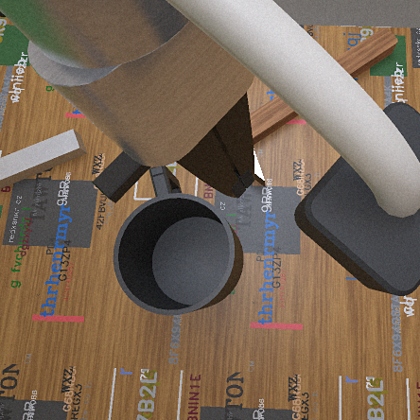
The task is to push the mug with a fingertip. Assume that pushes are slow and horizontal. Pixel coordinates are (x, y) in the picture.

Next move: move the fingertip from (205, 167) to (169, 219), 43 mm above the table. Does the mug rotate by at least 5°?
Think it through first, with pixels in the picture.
In the picture, it goes mostly down.
The center of mass is at (186, 250).
The push's line passes left of the center of mass.
Pushing down, left of the center of mass, turns it counterclockwise.
Answer: Yes.
